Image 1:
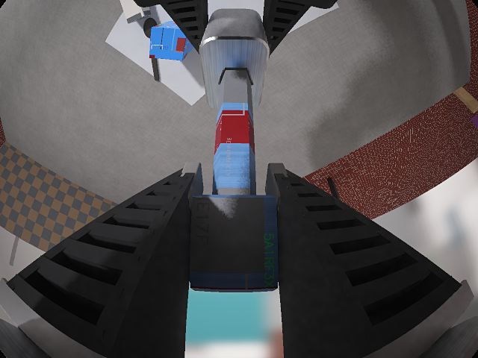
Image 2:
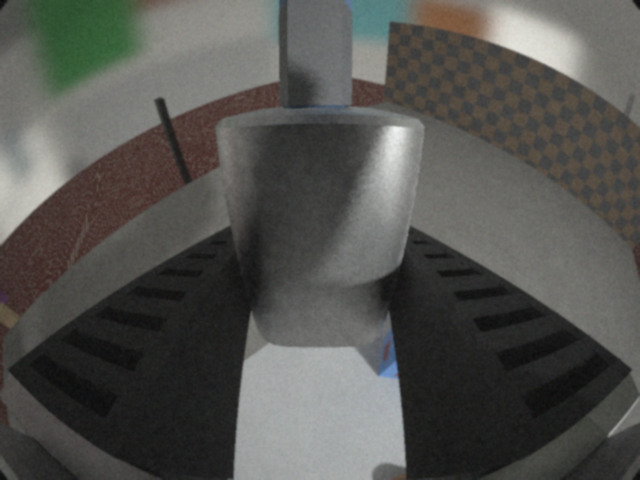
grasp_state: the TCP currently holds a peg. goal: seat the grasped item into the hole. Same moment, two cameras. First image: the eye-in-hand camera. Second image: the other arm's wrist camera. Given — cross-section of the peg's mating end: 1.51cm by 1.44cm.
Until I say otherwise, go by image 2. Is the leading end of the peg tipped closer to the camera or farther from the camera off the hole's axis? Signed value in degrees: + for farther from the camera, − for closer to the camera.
0
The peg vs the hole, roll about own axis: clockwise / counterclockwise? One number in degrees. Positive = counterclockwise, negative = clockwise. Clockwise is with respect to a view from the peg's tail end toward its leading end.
0
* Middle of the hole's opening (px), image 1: [235, 79]
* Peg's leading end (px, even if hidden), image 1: [235, 79]
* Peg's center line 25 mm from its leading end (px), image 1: [235, 119]
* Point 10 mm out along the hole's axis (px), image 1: [235, 93]
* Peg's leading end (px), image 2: [315, 107]
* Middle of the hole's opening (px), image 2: [315, 108]
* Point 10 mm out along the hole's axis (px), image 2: [315, 61]
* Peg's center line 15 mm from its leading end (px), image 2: [315, 38]
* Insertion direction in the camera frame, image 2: [0.00, 0.84, 0.54]
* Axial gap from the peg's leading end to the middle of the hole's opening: 0.2 mm
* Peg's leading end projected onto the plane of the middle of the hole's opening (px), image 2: [315, 108]
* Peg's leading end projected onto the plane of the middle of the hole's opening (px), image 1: [235, 79]
